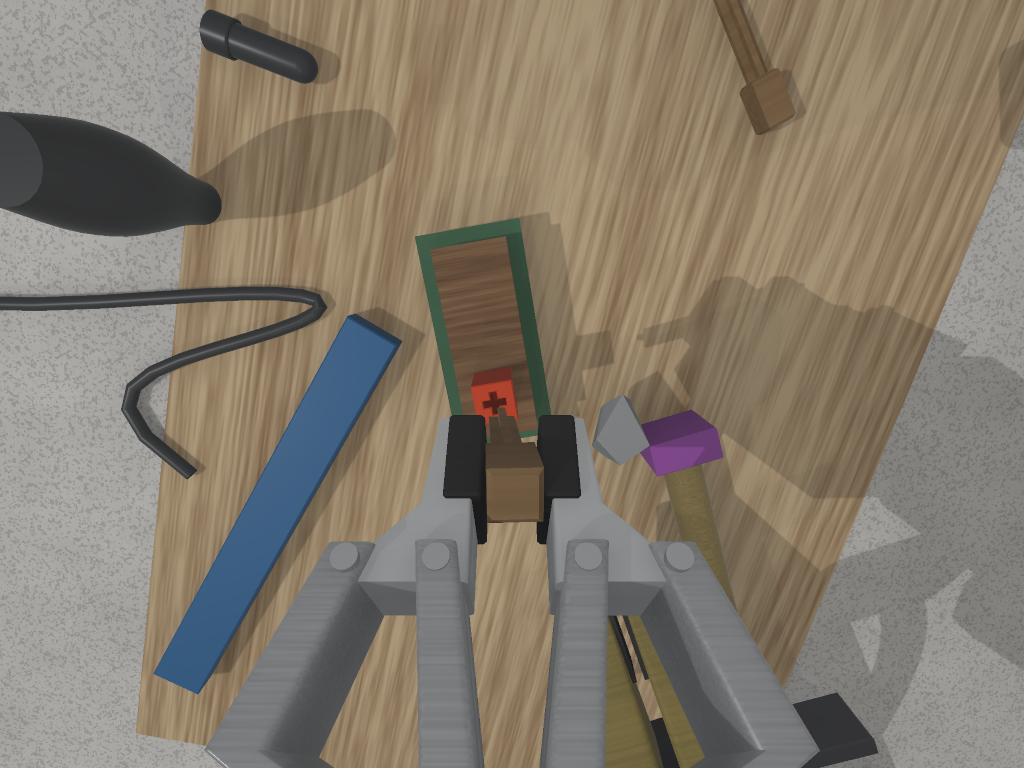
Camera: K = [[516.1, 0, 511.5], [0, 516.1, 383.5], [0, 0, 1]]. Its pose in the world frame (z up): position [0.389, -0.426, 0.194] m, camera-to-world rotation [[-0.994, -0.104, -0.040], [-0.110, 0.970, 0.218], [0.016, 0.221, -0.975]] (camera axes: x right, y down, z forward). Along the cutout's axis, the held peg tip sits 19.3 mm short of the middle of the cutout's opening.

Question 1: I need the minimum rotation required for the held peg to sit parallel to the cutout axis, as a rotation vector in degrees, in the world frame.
[-3, 2, 0]
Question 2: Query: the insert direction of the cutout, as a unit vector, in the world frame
[0.00, 0.00, -1.00]
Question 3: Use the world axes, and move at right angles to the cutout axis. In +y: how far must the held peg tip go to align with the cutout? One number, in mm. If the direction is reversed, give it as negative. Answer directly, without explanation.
0.5
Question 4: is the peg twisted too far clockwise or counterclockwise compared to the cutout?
clockwise
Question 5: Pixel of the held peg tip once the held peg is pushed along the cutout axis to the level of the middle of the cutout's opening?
[501, 402]
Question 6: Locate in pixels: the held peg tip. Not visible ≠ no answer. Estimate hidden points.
[501, 419]
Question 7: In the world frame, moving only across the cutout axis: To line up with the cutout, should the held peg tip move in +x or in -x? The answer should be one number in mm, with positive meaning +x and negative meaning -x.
2.2
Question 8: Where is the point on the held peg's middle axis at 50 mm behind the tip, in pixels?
[513, 482]
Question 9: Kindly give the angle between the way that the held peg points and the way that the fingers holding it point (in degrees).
43 degrees
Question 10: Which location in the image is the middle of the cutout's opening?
[494, 403]
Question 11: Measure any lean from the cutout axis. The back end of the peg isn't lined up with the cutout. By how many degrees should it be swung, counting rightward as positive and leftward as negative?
-3°
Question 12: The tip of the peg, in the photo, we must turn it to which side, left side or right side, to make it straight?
right
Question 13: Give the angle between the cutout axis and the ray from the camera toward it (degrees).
15 degrees
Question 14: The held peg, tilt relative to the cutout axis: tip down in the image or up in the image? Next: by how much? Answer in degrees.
down, 3 degrees
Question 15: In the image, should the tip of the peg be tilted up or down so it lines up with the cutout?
up
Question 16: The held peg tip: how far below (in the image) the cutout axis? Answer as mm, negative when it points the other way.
-0.3
